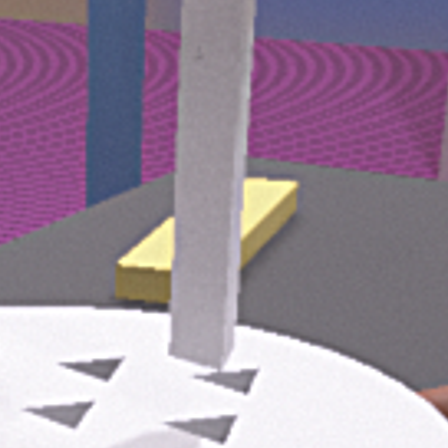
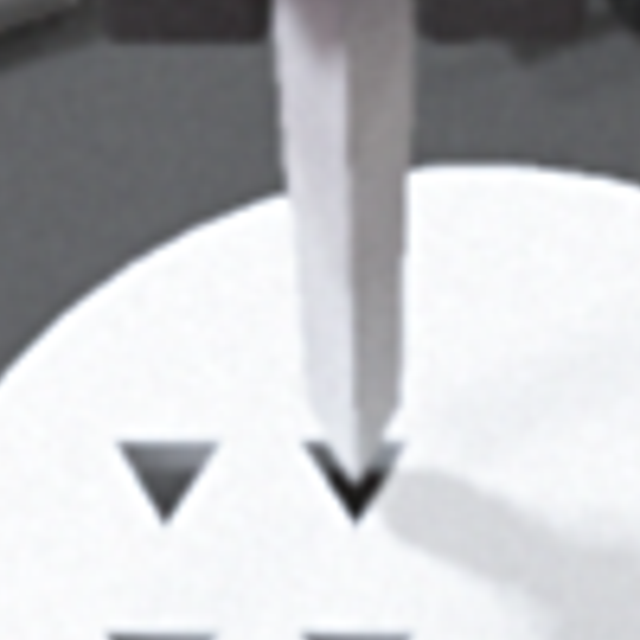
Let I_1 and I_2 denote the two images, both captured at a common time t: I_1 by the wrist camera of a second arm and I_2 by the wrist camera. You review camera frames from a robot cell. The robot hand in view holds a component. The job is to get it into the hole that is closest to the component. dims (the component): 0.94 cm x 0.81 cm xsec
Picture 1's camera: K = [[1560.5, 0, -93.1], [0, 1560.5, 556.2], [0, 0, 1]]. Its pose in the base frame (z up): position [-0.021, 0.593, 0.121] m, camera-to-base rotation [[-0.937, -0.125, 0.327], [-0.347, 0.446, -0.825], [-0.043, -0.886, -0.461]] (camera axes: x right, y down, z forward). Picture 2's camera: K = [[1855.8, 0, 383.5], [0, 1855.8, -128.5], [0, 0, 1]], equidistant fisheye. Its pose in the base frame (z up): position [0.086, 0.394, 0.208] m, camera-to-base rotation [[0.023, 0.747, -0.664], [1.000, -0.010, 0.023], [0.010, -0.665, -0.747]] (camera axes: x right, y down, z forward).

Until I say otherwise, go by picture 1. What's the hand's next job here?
It's lined up and straight, so push it straight in.
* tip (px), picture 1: [208, 360]
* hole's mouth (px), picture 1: [207, 427]
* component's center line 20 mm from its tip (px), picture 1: [215, 213]
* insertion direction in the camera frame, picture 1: [0.04, 0.89, 0.46]
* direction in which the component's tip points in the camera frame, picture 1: [0.04, 0.89, 0.45]
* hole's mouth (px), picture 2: [355, 469]
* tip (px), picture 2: [354, 432]
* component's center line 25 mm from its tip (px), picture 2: [351, 309]
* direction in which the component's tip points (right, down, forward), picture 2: [0.00, 0.67, 0.75]
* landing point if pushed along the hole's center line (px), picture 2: [355, 472]
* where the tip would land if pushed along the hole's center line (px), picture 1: [204, 426]
